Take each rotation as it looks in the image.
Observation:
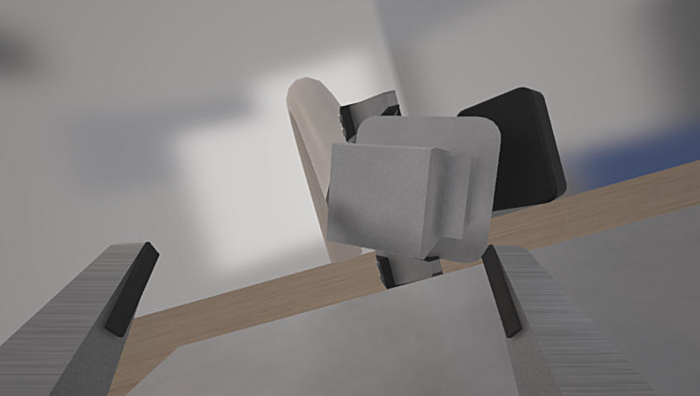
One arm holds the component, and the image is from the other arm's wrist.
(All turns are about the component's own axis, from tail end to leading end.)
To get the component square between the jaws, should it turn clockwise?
No
